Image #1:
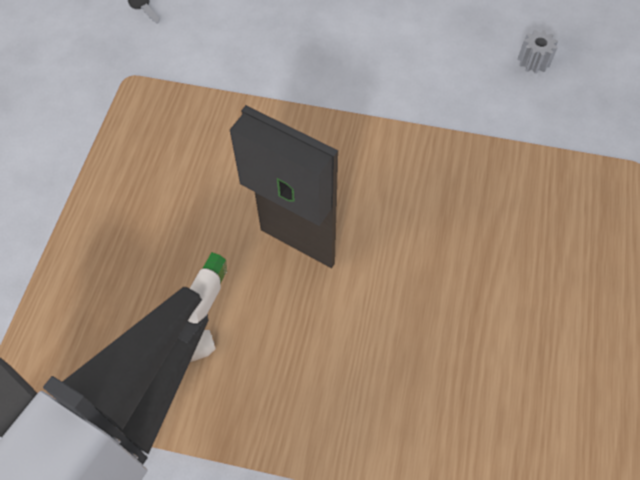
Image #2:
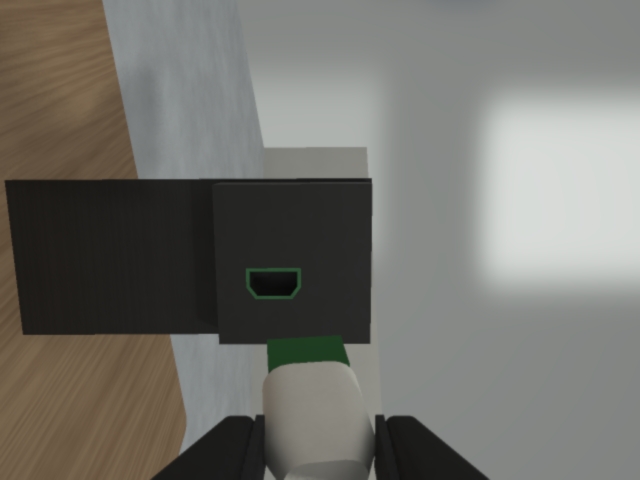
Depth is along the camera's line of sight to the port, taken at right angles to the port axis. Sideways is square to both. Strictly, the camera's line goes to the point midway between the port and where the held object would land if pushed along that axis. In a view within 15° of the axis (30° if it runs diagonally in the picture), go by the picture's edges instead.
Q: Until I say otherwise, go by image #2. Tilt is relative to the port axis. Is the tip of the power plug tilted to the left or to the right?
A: The tip is tilted to the left.
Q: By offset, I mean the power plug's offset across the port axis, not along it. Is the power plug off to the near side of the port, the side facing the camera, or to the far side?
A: near
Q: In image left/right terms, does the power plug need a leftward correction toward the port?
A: Yes
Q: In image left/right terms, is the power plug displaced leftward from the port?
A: No
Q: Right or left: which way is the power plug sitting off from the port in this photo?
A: right
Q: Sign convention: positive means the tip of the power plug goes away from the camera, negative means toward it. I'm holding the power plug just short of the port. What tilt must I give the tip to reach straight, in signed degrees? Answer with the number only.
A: 8.9
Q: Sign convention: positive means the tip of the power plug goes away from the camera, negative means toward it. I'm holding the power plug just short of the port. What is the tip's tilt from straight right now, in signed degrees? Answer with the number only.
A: -8.9
